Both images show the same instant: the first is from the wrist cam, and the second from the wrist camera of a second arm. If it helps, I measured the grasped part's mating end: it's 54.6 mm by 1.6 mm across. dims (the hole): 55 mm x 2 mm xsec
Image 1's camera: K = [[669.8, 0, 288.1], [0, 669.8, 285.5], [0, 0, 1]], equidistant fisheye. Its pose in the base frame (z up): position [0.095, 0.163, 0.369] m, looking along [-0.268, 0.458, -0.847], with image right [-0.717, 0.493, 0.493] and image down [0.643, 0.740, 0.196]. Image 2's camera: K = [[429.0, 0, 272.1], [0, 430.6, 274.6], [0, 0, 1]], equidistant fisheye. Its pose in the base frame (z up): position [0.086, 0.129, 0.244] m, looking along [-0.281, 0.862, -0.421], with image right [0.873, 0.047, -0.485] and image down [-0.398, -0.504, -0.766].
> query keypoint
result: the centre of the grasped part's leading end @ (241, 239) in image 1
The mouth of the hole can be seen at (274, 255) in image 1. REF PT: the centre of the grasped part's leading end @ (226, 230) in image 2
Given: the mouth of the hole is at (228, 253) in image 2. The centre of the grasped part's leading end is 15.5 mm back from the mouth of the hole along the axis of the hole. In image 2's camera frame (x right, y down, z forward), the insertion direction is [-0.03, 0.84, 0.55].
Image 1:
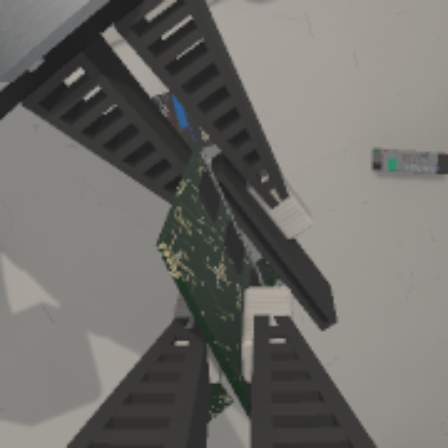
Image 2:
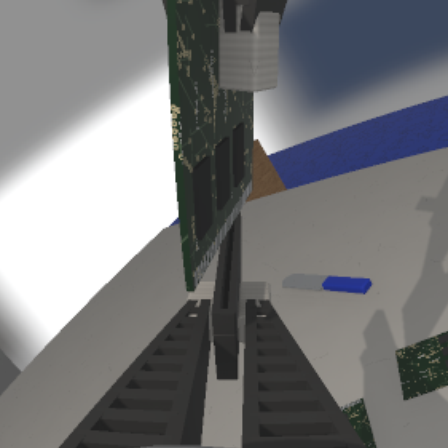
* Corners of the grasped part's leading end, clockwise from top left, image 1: (195, 150), (201, 147), (282, 320), (277, 322)
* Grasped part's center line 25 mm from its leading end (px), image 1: (237, 281)
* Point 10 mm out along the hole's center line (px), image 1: (275, 271)
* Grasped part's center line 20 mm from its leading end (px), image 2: (223, 155)
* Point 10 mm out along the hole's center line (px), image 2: (227, 223)
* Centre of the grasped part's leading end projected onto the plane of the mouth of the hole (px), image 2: (227, 280)
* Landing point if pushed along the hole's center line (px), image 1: (242, 217)
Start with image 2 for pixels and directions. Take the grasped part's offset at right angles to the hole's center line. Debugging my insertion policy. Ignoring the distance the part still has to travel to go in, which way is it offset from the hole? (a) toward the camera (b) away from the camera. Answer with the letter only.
a
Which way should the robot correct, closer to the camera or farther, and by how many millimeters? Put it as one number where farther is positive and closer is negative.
+15 mm
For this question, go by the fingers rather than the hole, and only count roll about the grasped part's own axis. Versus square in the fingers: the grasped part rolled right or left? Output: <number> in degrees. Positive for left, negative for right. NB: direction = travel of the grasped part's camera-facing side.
-22
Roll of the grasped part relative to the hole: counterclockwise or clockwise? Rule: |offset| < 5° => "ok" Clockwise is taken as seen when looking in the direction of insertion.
Clockwise
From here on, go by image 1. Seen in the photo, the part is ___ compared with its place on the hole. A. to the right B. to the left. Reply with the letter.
B
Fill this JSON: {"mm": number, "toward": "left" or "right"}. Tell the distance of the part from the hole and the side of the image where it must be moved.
{"mm": 9, "toward": "right"}
